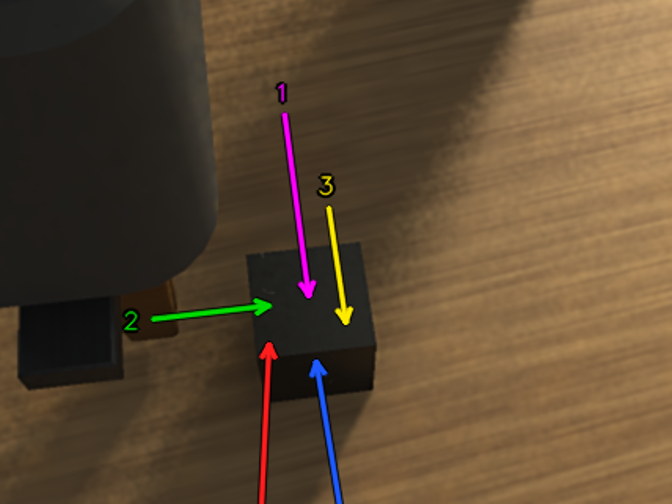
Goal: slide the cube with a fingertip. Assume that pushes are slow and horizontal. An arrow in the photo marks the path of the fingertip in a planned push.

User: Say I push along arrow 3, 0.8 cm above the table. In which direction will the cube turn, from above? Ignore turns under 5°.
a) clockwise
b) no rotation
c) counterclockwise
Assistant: a
